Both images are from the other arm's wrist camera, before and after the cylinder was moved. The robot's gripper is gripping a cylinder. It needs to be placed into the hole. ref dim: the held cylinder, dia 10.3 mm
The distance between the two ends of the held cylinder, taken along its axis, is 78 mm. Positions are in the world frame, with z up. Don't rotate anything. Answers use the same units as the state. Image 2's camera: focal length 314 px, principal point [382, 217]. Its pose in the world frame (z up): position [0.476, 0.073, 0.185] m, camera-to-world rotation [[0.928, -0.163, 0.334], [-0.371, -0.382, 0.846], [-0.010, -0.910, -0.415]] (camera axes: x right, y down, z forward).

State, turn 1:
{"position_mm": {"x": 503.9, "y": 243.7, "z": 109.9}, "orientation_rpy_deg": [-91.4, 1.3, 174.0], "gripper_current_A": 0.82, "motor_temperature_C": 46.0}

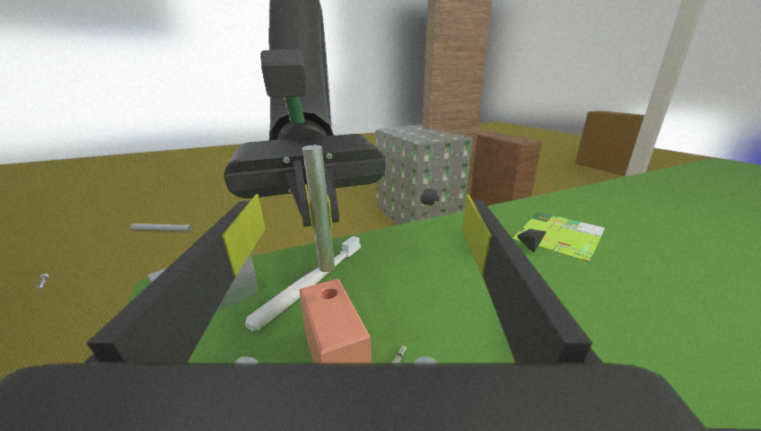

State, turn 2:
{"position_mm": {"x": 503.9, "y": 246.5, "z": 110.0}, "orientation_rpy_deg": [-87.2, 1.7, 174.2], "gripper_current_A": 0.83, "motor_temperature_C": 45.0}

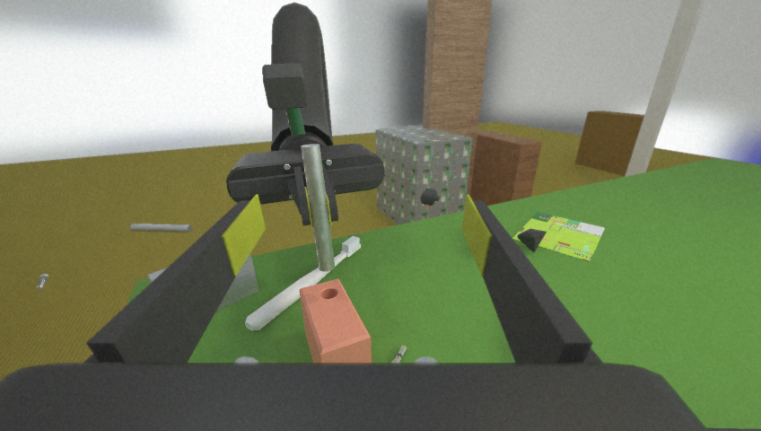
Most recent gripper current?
0.83 A

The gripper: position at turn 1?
{"x": 503.9, "y": 243.7, "z": 109.9}

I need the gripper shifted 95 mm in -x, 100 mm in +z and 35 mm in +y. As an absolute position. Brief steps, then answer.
Now at {"x": 503.9, "y": 246.5, "z": 110.0}
Move by {"x": -95.0, "y": 35.0, "z": 100.0}
x: 503.9 - 95.0 = 408.9
y: 246.5 + 35.0 = 281.5
z: 110.0 + 100.0 = 210.0
Answer: {"x": 408.9, "y": 281.5, "z": 210.0}
